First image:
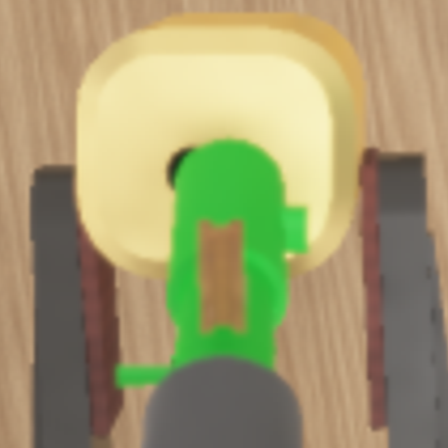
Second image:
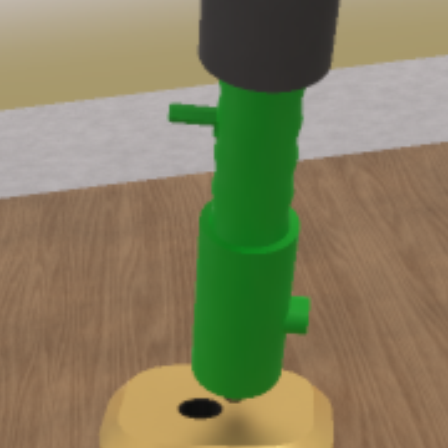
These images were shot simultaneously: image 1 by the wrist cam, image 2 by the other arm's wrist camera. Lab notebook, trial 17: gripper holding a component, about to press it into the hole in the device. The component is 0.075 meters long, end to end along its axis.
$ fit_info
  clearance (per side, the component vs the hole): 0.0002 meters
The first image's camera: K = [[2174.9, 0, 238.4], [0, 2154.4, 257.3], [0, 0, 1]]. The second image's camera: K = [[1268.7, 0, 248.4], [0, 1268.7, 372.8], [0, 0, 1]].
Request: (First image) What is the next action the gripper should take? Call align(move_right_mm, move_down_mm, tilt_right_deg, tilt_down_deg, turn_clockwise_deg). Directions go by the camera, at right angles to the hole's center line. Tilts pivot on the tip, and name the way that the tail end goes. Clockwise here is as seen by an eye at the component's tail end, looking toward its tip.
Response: align(-3.6, 1.0, -4, -19, 0)
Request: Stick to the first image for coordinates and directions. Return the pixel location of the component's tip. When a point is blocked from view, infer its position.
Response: (230, 164)
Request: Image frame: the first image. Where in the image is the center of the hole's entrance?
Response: (192, 173)
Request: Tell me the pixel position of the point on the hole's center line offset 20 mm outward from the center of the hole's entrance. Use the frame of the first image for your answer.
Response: (165, 204)
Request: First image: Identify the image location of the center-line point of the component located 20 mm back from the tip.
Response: (227, 271)
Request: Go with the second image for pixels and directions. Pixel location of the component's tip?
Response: (233, 396)
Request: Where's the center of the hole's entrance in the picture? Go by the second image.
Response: (200, 408)
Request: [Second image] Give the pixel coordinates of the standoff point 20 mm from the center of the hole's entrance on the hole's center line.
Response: (199, 236)
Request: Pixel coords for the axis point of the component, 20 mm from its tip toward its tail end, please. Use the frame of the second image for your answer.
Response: (246, 256)
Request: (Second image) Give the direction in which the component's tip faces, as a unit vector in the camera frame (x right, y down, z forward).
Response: [-0.07, 0.70, 0.71]
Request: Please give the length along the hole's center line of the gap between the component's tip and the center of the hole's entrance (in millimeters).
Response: 1.2
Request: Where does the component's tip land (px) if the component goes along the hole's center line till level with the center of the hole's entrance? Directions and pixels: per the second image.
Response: (233, 405)
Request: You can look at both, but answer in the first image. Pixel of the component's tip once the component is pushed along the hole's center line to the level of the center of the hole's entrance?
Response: (232, 162)
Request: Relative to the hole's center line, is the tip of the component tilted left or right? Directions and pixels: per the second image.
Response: Left
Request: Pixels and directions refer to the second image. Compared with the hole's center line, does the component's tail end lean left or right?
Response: Right
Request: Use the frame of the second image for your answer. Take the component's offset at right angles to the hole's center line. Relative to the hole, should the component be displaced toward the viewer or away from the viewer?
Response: Toward the viewer
